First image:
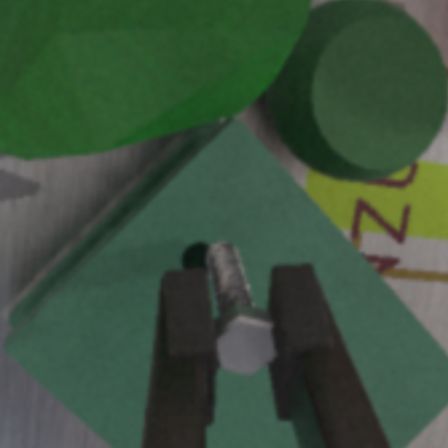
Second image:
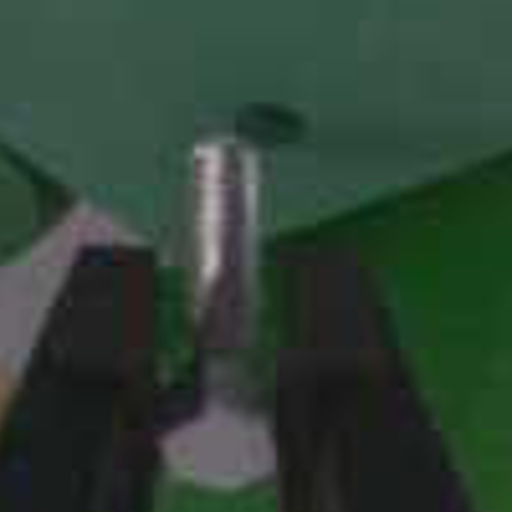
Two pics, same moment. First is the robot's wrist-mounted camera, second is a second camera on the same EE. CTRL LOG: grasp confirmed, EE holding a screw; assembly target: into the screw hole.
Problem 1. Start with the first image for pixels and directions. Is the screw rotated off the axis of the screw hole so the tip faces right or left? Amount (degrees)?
Right, 5°
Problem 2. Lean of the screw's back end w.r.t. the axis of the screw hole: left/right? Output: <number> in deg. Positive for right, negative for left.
-5
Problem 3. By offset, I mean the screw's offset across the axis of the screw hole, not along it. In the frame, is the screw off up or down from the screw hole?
up
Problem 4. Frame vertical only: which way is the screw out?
Toward the top
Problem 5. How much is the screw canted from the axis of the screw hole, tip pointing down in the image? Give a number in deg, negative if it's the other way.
-14
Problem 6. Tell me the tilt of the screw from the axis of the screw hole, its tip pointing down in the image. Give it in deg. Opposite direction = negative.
-14
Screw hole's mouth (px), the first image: (199,259)
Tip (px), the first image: (222,255)
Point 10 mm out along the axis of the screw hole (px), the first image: (209,270)
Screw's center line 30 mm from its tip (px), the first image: (243,337)
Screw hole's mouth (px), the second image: (269,126)
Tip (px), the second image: (224,161)
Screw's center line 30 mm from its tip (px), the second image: (219,420)
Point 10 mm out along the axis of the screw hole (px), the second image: (257,219)
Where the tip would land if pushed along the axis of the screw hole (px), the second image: (228,130)
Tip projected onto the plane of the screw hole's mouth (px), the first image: (218,251)
